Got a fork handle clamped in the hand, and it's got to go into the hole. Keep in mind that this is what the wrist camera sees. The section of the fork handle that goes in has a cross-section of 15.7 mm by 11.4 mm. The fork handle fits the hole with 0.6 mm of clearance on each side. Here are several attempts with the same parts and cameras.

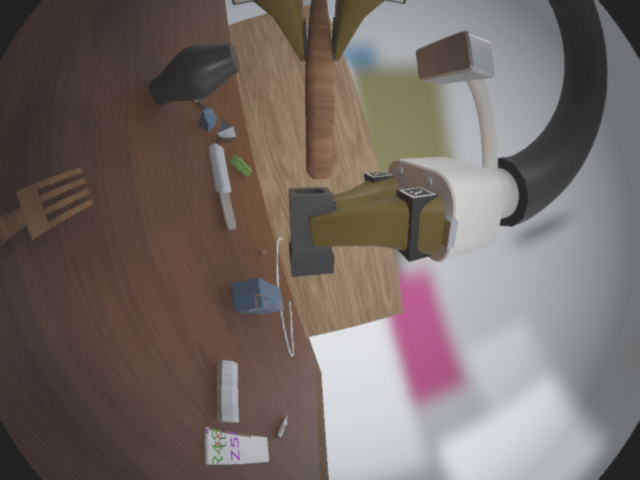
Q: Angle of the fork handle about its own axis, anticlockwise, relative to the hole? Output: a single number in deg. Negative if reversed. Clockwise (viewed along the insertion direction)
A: 2

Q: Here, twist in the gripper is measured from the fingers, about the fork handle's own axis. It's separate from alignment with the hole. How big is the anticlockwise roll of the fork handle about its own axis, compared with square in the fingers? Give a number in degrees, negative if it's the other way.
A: 12

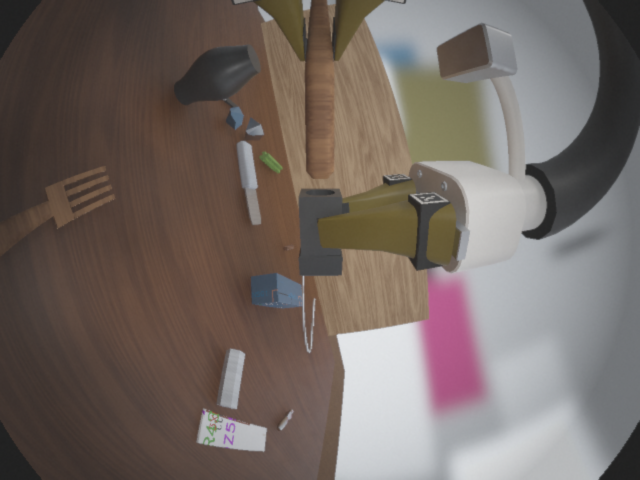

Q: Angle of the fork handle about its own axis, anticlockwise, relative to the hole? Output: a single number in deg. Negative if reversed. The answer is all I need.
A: 0

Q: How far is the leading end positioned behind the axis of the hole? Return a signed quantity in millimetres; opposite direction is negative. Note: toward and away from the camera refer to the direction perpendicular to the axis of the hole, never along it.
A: 0.0

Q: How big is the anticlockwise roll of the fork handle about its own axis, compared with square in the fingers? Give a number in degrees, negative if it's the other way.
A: 0

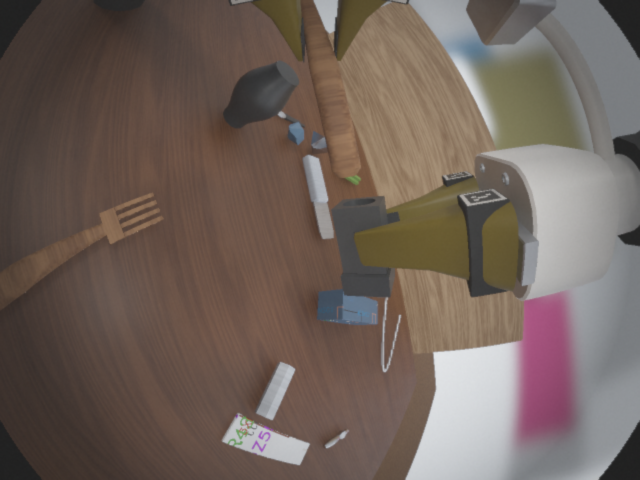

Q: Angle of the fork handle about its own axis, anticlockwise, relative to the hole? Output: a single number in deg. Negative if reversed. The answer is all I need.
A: 23

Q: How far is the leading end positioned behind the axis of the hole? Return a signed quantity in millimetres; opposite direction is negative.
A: 9.8

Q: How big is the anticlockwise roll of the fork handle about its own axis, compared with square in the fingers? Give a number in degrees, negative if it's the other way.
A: -1

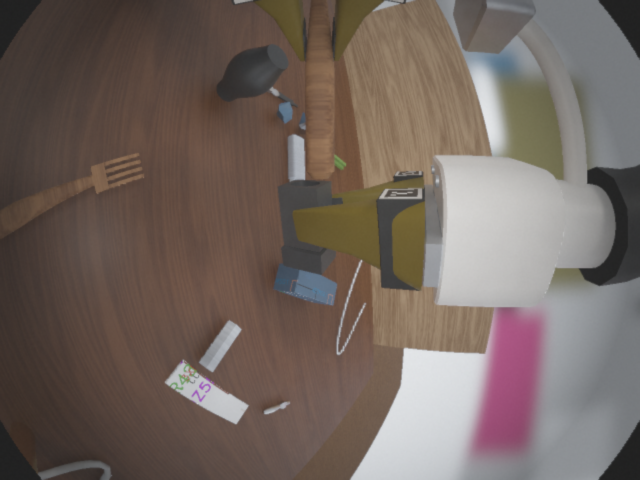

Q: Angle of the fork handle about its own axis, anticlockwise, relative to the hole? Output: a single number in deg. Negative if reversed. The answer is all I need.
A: 18

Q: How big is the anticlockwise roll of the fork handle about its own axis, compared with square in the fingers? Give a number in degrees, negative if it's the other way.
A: -7

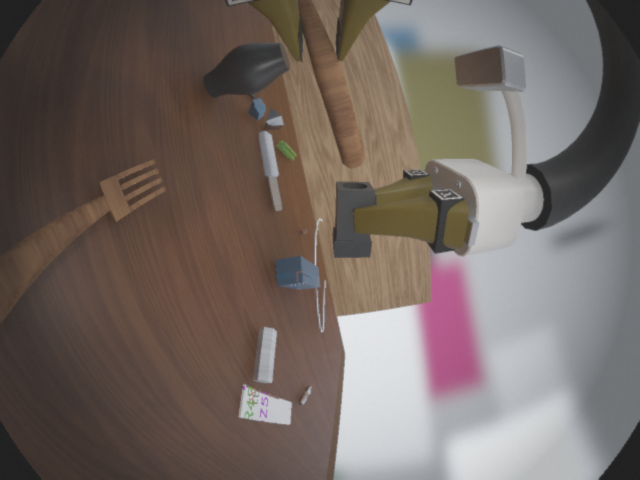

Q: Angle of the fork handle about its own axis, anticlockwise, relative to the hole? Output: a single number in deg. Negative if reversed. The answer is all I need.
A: 6

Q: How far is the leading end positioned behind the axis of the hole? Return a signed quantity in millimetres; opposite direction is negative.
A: 1.7

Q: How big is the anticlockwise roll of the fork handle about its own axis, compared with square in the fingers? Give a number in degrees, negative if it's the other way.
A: 8

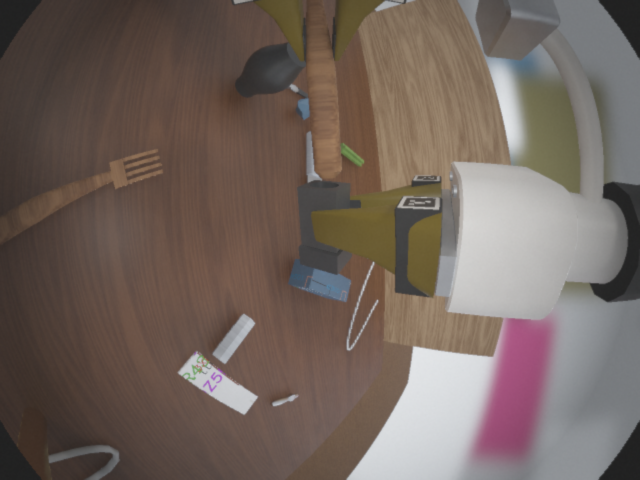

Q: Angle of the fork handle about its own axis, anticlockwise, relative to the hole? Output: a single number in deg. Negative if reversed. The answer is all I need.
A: 24

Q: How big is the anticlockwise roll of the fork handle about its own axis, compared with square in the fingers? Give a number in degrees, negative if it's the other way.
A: -5

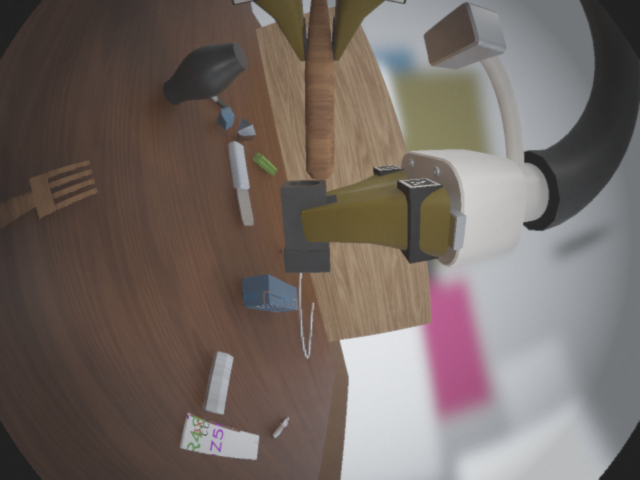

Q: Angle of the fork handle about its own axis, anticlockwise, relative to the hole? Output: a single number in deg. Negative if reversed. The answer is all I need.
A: 0

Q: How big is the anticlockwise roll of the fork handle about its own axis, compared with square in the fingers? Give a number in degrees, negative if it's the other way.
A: 0

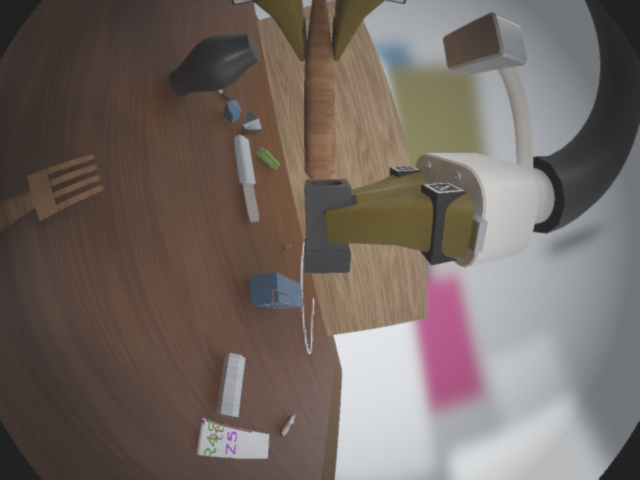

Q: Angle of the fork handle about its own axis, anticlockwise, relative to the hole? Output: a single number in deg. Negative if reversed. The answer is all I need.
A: -1

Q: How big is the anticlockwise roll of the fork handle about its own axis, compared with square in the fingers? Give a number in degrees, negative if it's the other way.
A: 0
